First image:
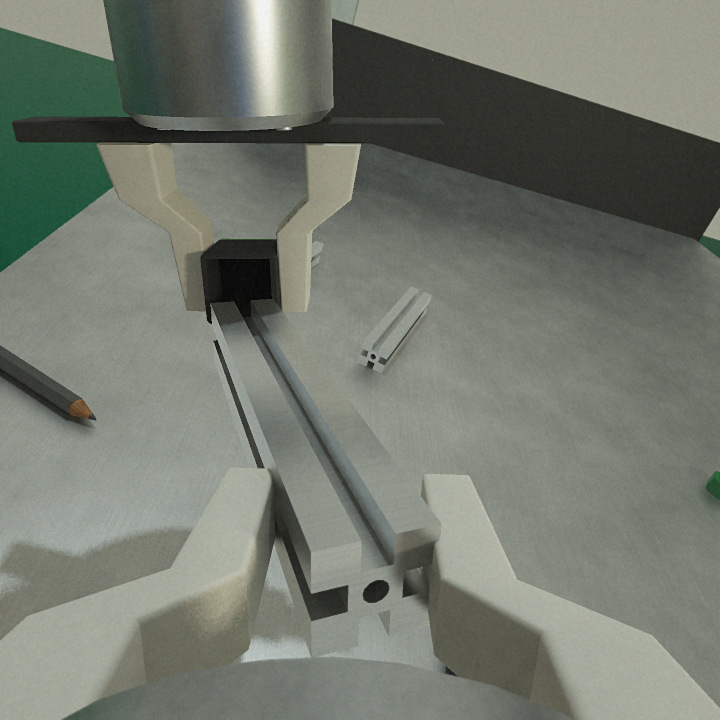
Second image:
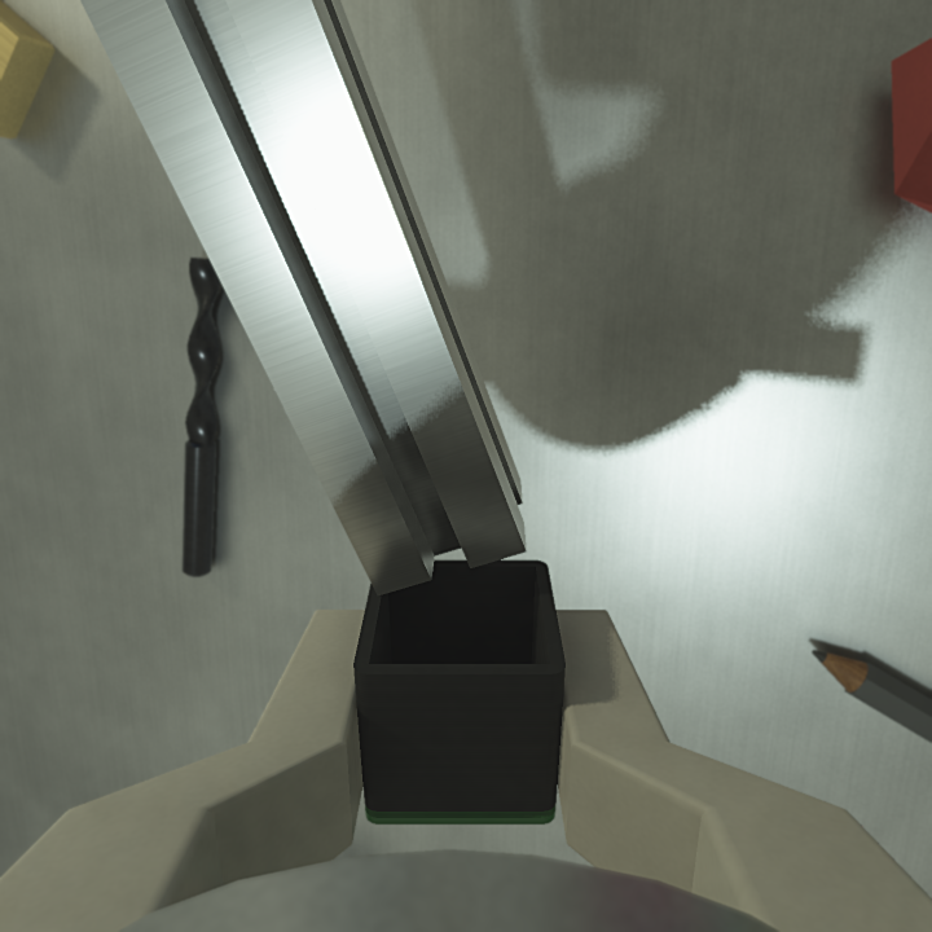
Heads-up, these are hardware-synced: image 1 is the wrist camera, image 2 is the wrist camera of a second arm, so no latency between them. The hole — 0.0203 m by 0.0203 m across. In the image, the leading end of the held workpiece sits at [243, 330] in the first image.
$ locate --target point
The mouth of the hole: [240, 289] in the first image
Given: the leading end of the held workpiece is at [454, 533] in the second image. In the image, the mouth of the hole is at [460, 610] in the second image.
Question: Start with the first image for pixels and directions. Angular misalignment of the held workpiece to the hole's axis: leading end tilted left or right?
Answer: left
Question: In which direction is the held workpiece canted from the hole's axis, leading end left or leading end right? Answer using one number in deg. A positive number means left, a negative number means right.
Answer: 20
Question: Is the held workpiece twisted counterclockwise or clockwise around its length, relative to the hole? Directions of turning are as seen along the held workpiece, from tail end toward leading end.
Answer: clockwise
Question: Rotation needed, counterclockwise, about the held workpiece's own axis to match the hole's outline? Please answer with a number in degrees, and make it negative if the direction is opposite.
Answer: 2
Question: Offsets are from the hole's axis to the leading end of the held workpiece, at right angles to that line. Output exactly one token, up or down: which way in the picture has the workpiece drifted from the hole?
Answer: down
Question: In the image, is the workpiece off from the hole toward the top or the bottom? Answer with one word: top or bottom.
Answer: bottom
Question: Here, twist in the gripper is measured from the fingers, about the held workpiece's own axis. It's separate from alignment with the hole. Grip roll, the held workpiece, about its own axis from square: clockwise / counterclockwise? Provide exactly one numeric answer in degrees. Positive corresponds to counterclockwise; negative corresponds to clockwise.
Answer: 0
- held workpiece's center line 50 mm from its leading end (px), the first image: [276, 394]
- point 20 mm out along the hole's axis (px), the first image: [226, 309]
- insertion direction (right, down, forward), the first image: [0.01, -0.39, 0.92]
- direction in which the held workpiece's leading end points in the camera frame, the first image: [-0.34, -0.37, 0.87]
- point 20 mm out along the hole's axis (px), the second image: [459, 464]
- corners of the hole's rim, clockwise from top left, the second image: [386, 566], [535, 566], [550, 663], [368, 663]
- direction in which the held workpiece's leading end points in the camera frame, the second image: [0.35, 0.85, 0.39]
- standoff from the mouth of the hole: 4 mm
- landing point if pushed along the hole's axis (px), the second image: [454, 557]
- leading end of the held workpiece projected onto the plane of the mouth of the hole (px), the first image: [245, 326]
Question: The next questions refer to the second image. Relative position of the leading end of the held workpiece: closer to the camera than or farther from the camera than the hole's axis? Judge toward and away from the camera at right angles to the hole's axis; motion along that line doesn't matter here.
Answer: farther
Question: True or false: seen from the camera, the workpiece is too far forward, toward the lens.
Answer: False
